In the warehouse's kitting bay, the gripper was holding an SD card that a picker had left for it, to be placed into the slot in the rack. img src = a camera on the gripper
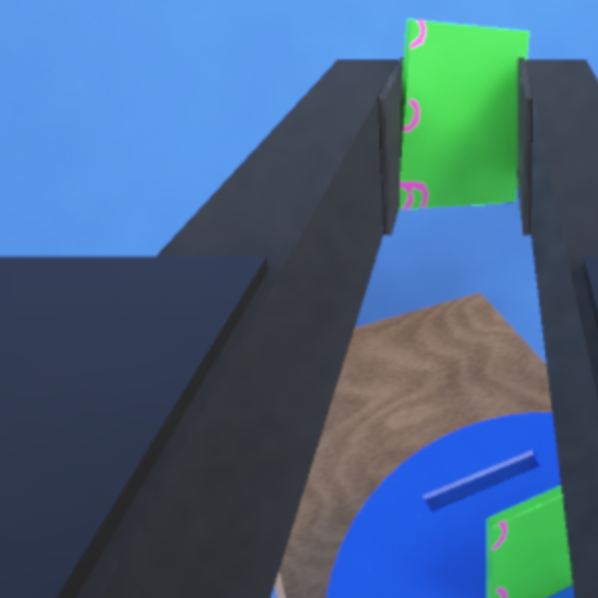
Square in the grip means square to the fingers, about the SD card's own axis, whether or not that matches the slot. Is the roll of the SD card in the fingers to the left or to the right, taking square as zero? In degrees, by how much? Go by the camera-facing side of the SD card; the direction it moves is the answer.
32° right
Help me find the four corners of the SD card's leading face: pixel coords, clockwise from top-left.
[392, 207], [509, 200], [515, 202], [397, 210]
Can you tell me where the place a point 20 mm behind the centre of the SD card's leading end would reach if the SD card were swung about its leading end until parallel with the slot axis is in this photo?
[455, 97]
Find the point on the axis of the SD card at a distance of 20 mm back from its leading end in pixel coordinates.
[465, 93]
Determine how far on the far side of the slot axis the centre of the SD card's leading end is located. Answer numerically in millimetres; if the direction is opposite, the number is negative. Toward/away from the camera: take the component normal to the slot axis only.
-6.2
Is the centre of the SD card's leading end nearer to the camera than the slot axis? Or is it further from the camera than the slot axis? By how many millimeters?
6.2 mm nearer
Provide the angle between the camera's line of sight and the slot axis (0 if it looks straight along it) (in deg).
46
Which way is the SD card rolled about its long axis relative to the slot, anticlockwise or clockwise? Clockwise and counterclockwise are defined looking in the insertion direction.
Anticlockwise
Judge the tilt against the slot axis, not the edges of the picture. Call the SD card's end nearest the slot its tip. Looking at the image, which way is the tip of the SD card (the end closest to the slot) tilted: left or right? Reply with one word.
left
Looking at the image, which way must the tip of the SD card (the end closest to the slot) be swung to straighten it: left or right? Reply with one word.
right
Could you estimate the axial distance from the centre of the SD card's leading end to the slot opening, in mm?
65.4
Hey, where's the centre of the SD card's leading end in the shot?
[456, 205]
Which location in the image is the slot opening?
[484, 479]
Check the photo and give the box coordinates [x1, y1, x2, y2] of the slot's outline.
[425, 452, 540, 509]
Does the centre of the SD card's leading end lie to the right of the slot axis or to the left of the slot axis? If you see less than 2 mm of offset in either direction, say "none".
Left
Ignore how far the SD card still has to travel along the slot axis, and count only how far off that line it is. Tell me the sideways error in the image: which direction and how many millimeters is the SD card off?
Left, 5.0 mm
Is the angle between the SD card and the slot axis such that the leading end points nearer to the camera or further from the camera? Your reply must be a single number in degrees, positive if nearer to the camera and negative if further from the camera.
12
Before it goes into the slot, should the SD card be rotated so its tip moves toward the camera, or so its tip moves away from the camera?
It should be rotated so its tip moves away from the camera.
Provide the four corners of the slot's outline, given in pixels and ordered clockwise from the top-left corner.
[425, 496], [532, 452], [540, 463], [431, 509]
